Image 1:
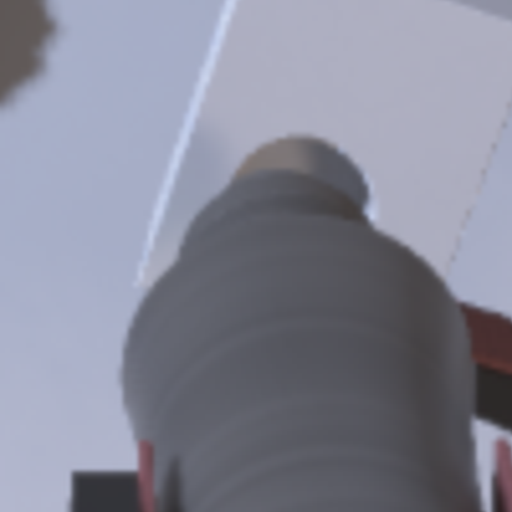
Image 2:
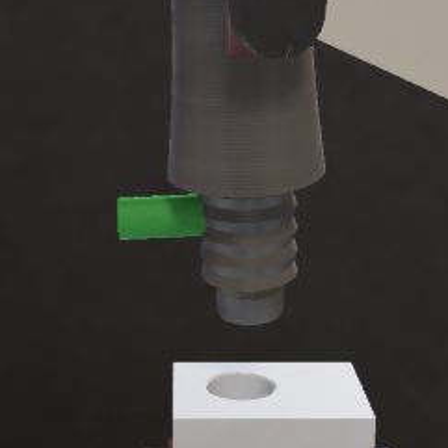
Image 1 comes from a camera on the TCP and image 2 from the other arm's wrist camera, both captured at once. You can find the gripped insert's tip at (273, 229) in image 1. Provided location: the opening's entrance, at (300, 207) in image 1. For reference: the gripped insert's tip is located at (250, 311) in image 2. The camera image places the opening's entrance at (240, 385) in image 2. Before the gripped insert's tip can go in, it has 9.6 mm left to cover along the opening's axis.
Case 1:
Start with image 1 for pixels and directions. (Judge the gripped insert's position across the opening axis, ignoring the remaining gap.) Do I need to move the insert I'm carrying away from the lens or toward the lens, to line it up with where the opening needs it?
I need to move it away from the lens.
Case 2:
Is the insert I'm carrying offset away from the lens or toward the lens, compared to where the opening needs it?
It's offset toward the lens.
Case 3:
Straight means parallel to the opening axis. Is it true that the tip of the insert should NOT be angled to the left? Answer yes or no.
yes
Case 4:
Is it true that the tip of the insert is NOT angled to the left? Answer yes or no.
no
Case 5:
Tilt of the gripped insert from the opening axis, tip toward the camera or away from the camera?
toward
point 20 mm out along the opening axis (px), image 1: (290, 318)
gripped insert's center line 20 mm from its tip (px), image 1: (298, 384)
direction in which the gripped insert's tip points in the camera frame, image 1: [0.01, -0.38, 0.93]
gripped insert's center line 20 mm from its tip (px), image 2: (245, 161)
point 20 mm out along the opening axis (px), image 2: (243, 235)
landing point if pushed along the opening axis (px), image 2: (248, 380)
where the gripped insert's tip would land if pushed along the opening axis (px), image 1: (279, 180)
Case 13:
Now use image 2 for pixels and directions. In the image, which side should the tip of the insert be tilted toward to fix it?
Left
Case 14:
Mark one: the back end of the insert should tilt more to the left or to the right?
right
